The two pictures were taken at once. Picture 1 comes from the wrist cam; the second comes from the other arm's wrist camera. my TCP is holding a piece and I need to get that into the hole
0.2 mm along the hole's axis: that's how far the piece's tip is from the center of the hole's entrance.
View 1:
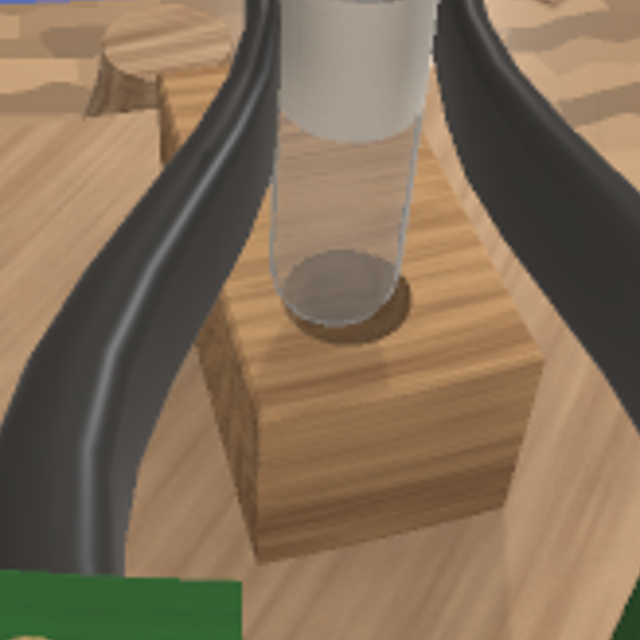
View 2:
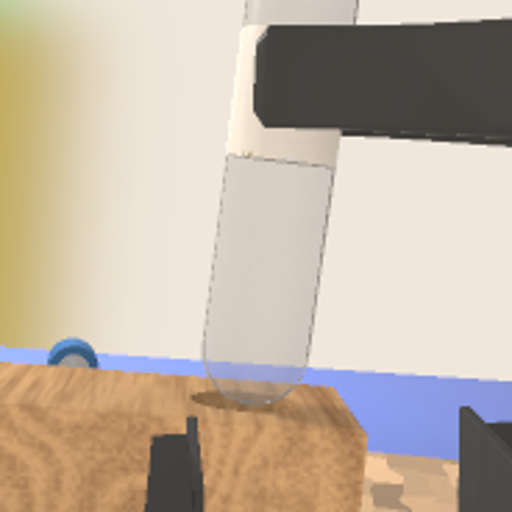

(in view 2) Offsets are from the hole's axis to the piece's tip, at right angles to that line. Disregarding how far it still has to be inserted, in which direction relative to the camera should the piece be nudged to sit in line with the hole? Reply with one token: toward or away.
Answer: away

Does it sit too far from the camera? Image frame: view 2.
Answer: No.

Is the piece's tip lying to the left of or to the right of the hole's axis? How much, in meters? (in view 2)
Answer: 0.0007 m right

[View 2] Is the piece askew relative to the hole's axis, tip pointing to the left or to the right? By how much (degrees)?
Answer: 2.8° left

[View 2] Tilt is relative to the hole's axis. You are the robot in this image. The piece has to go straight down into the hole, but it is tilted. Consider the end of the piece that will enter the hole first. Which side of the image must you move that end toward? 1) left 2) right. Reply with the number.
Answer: 2

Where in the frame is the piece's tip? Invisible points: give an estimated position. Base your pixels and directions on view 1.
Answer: (331, 300)

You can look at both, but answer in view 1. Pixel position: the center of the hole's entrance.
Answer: (346, 296)

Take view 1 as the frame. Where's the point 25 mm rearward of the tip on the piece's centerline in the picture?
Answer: (341, 189)

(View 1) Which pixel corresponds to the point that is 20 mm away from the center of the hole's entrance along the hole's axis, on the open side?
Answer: (354, 203)

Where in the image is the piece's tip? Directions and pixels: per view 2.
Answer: (248, 403)

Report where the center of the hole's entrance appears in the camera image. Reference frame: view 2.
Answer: (244, 401)

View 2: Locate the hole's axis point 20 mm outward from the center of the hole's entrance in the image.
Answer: (253, 292)

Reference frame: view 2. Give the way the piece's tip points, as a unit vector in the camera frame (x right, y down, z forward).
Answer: [-0.12, 0.98, 0.15]

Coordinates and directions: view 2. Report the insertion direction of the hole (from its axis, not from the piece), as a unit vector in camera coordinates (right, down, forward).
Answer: [-0.07, 0.99, 0.15]

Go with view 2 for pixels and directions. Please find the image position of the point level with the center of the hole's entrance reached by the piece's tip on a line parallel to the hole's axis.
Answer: (248, 404)

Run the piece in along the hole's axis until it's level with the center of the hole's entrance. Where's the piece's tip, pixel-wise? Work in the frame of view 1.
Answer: (331, 301)

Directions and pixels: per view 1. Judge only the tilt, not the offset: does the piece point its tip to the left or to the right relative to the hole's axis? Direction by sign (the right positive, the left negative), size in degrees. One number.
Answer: -0.9

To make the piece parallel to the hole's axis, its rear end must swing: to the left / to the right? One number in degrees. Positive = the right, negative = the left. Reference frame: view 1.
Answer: -0.9

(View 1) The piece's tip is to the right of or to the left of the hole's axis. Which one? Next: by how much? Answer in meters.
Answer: 0.0022 m left
